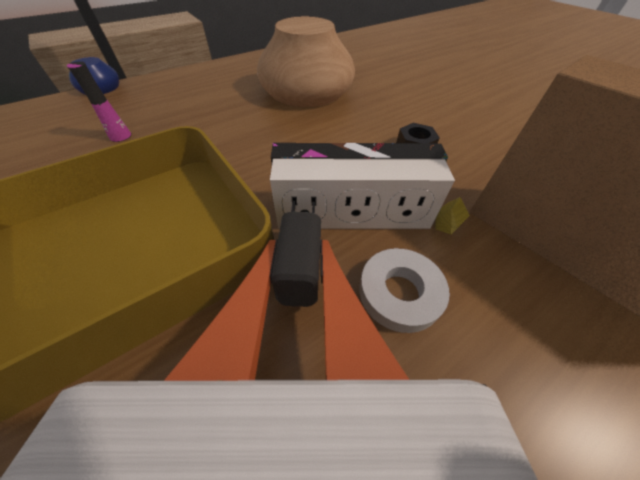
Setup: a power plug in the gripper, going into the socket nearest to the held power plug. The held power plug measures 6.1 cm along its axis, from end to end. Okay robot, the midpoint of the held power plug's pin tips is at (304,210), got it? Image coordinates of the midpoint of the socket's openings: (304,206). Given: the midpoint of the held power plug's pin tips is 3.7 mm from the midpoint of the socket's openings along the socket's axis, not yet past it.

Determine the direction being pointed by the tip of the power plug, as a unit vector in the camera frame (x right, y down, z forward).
[0.04, -0.79, 0.61]
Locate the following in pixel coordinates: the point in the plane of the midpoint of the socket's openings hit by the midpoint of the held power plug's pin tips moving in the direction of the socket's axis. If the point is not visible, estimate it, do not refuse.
(304,206)
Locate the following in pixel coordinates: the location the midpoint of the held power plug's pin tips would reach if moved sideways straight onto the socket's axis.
(304,210)
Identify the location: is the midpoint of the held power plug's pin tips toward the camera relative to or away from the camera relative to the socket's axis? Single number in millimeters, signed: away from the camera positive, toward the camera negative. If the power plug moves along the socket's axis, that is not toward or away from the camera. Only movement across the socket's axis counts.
-0.5
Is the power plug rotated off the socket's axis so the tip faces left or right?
right
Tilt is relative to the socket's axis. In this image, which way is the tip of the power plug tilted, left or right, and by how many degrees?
Right, 3 degrees
